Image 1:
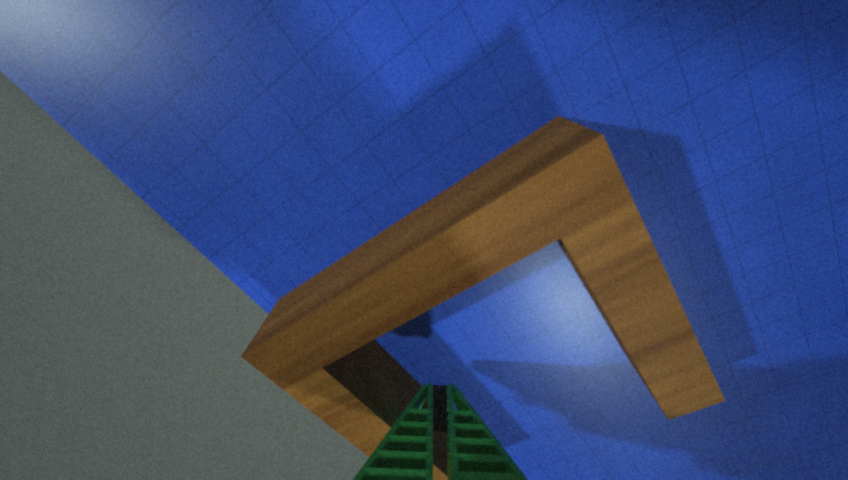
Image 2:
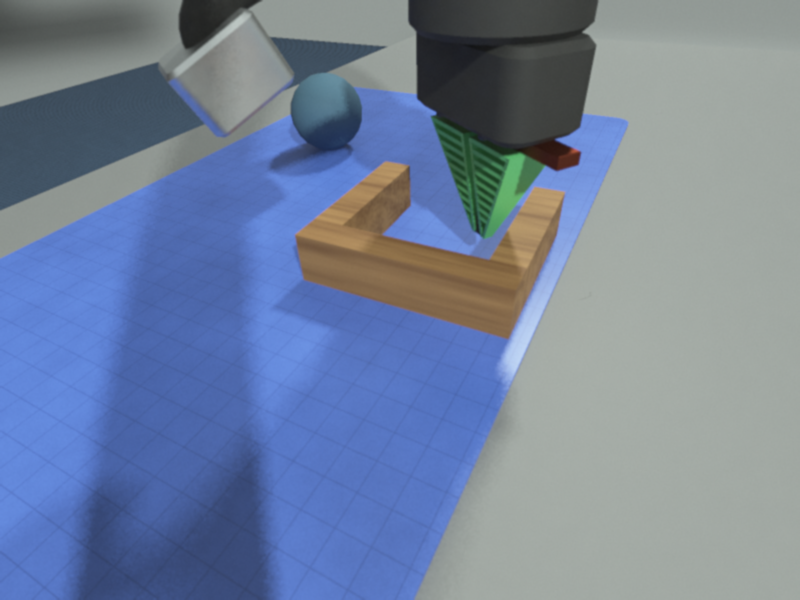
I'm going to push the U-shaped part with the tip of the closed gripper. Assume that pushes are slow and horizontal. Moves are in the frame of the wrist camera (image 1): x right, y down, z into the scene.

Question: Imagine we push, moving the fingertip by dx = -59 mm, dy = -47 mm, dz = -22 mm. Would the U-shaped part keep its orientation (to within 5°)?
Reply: No.
